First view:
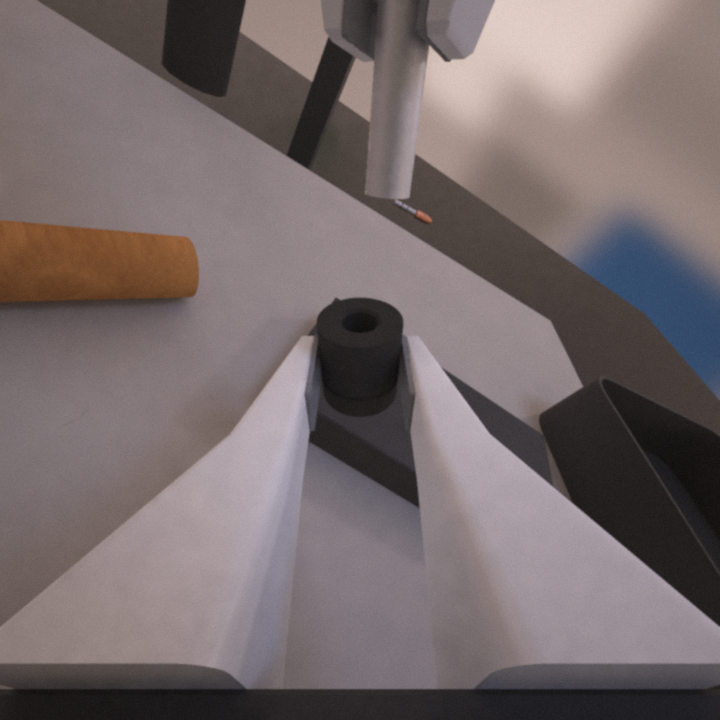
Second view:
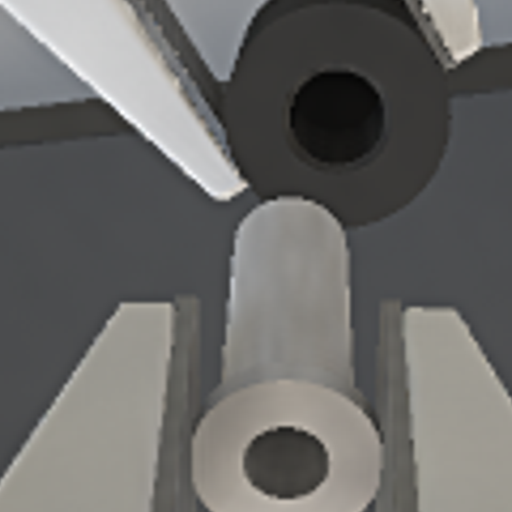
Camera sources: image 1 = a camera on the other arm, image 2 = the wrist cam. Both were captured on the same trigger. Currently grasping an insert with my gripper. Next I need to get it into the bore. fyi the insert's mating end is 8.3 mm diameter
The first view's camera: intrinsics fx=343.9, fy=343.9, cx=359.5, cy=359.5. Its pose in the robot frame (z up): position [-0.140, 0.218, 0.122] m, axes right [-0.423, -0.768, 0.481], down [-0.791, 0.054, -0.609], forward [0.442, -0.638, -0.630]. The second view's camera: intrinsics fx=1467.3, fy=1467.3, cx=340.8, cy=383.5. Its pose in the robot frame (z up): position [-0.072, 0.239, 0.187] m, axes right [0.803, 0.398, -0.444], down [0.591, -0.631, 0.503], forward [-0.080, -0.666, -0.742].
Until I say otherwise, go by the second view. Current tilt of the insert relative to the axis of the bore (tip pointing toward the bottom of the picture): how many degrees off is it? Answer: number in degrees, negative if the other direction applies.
-9

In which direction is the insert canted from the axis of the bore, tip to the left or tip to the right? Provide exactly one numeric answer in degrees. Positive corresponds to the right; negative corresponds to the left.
-1

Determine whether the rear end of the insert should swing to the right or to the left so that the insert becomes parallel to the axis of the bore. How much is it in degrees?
1 deg left

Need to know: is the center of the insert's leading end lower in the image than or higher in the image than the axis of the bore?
lower

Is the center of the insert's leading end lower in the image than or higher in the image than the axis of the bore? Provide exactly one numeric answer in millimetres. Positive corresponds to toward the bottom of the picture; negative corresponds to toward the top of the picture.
4

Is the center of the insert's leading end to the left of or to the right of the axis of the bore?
left

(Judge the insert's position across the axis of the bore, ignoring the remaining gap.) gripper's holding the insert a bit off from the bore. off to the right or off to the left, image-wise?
to the left
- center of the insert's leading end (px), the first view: (387, 195)
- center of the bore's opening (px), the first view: (359, 320)
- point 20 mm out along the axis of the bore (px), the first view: (359, 236)
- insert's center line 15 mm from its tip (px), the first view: (397, 94)
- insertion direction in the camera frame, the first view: [0.00, 0.75, 0.66]
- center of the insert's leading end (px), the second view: (290, 249)
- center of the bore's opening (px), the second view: (337, 119)
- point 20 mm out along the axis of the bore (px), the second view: (338, 174)
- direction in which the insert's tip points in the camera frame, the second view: [-0.02, -0.52, 0.86]
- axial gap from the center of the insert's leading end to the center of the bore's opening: 27 mm
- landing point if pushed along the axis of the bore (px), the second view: (297, 161)
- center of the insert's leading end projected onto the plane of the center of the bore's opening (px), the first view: (381, 316)

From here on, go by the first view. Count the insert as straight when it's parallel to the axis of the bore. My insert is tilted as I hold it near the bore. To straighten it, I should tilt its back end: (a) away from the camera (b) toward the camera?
b

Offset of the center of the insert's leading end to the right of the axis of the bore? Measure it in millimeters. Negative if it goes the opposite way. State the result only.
5

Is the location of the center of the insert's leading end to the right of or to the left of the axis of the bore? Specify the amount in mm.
5 mm right

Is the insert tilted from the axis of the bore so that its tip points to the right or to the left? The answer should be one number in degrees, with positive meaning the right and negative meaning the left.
-4
